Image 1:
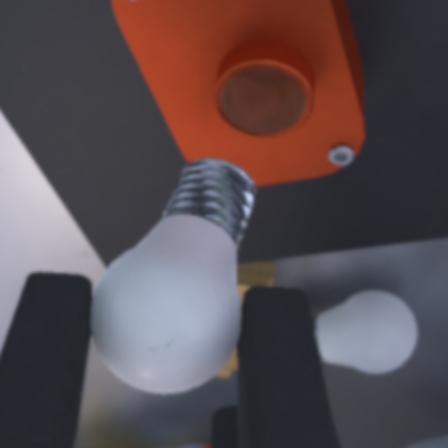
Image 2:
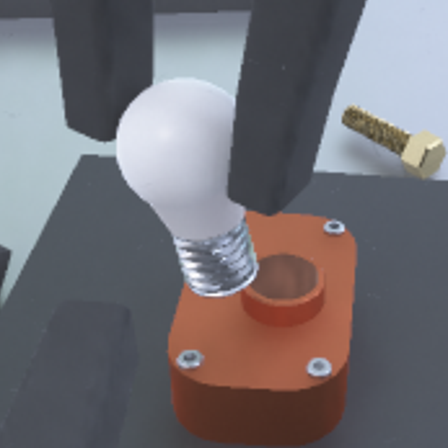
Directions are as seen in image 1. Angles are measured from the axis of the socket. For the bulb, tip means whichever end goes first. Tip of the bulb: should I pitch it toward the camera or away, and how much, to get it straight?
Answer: Away, 3°
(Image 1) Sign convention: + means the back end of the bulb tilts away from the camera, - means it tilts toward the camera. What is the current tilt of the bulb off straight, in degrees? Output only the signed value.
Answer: +3
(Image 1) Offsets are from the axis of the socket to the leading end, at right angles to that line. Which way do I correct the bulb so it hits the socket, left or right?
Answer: right
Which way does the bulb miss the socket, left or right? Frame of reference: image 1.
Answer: left
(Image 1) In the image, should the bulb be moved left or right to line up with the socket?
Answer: Right
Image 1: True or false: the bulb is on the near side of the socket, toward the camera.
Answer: False
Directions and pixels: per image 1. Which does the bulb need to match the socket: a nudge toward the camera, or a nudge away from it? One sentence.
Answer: It needs a nudge toward the camera.
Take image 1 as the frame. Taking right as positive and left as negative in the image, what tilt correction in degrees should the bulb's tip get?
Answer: -10°
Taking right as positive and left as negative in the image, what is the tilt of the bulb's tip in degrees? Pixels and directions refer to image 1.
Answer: 10°
